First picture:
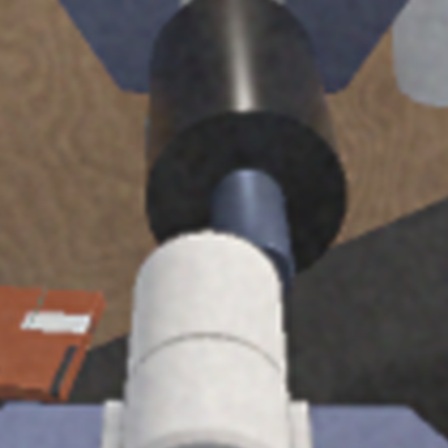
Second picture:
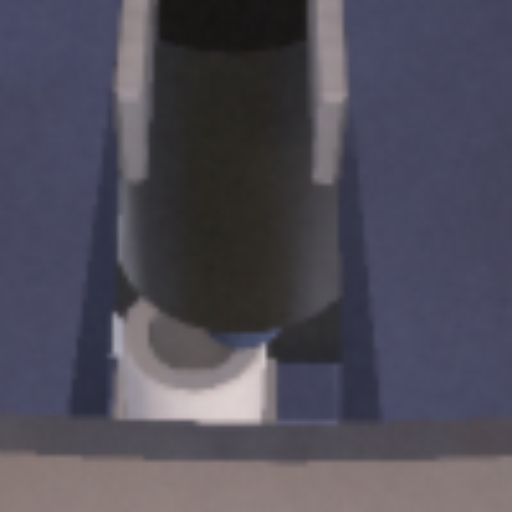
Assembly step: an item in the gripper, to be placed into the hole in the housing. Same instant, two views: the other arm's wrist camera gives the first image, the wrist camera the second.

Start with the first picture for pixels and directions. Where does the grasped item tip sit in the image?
[254, 276]
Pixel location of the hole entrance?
[207, 291]
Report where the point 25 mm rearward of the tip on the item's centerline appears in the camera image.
[240, 138]
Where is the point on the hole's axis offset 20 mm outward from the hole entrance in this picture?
[208, 169]
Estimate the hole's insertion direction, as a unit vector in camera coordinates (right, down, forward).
[-0.02, 0.49, -0.87]
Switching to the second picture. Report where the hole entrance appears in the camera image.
[194, 333]
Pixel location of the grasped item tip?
[243, 317]
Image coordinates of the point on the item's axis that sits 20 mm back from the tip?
[240, 166]
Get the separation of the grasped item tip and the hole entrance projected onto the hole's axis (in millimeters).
2.5
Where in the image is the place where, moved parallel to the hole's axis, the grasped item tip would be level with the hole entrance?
[242, 332]
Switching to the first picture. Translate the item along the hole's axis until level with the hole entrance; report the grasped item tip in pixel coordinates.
[255, 293]
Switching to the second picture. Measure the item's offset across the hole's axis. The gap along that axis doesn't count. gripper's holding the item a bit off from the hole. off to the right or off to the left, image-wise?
to the right
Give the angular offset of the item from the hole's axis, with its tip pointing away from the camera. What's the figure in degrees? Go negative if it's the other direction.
-1.1
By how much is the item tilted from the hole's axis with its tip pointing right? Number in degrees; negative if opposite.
1.6
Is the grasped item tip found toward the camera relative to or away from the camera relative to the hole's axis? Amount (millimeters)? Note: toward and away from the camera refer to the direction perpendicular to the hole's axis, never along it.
0.1 mm away
